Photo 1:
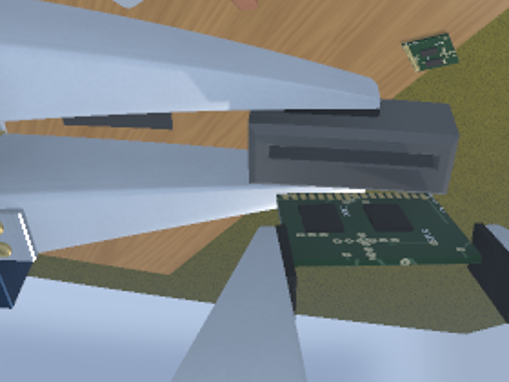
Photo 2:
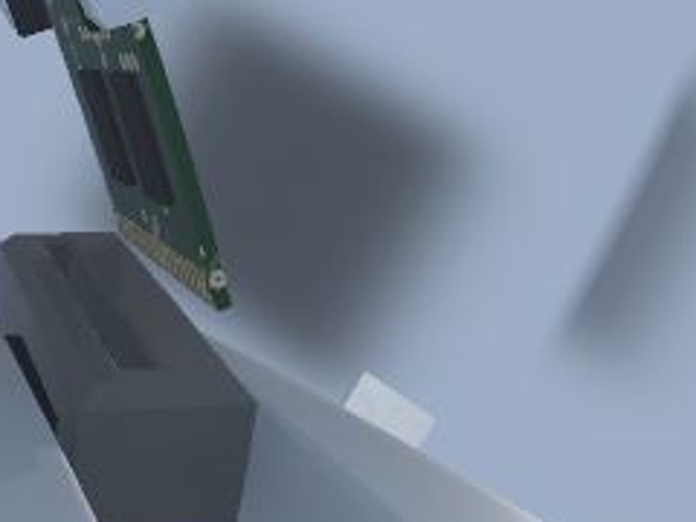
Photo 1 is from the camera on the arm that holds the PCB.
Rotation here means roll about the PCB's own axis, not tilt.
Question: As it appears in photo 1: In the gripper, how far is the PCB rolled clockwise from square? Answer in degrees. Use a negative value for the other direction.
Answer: 0
